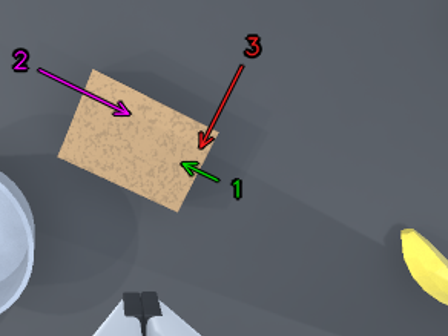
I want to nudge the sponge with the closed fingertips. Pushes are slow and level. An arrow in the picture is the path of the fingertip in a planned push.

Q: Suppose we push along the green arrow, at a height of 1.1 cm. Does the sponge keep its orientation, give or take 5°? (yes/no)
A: yes
